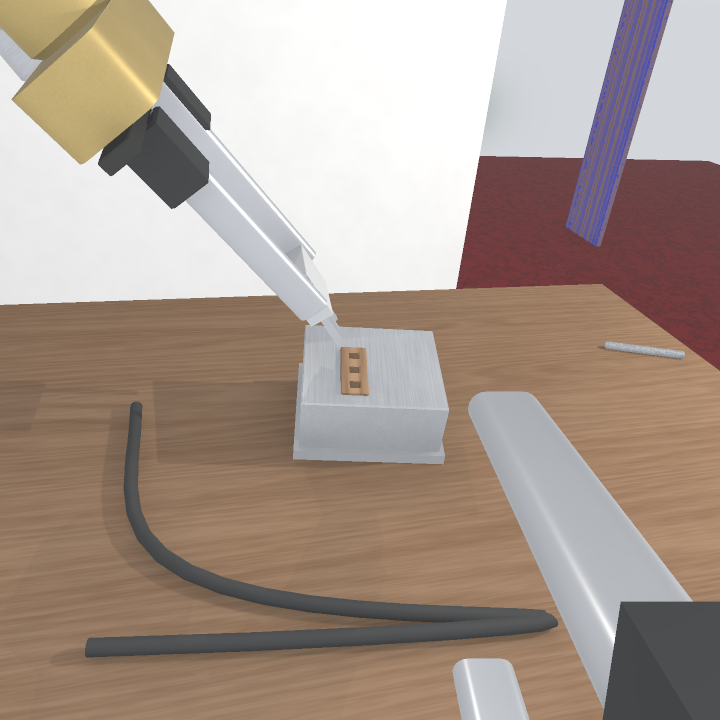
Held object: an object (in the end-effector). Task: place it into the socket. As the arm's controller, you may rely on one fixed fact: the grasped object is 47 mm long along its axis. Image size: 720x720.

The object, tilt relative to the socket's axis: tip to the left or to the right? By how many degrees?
Right, 32 deg

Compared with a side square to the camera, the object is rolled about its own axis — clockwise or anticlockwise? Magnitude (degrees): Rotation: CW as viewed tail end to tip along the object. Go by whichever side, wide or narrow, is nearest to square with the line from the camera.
Clockwise, 11 deg

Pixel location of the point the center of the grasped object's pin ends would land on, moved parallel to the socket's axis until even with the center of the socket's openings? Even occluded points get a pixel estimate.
(335, 347)

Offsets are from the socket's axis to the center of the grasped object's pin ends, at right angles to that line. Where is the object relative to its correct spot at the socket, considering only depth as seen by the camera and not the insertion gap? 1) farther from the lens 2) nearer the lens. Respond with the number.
1

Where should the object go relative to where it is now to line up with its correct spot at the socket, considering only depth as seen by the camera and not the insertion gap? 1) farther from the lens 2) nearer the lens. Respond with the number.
2

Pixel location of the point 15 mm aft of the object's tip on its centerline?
(323, 310)

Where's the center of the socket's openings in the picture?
(354, 368)

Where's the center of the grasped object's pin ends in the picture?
(337, 330)

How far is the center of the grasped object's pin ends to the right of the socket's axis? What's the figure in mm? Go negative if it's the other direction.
-11.2

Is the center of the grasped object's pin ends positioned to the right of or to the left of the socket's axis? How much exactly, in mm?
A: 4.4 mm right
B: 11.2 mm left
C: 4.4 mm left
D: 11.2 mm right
B

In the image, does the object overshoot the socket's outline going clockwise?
No.

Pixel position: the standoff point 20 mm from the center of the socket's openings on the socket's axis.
(357, 339)

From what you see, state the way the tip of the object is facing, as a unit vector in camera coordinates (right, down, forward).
[0.47, 0.69, 0.55]
